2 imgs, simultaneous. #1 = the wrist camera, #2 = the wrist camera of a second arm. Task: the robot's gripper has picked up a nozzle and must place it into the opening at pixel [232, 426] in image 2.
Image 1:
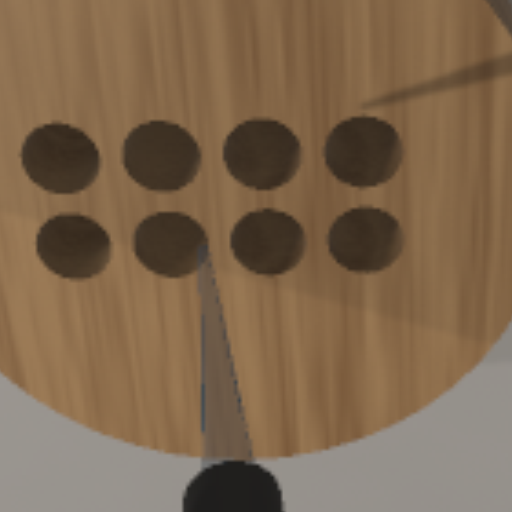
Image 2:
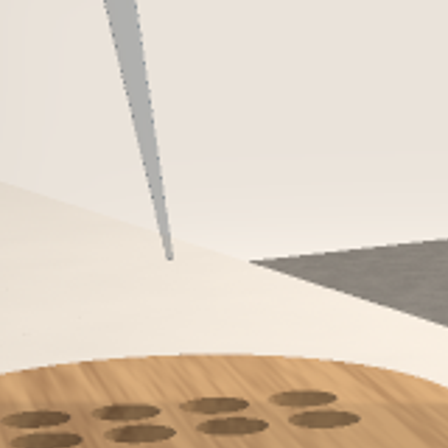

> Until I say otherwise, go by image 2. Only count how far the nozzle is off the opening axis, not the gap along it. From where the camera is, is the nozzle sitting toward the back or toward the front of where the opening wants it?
front
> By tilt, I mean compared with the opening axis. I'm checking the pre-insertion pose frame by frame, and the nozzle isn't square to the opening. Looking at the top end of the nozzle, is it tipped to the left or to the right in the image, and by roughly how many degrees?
To the left, about 8°
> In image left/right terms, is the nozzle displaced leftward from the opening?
Yes
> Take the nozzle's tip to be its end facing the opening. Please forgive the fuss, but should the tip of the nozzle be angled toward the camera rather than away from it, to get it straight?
Yes
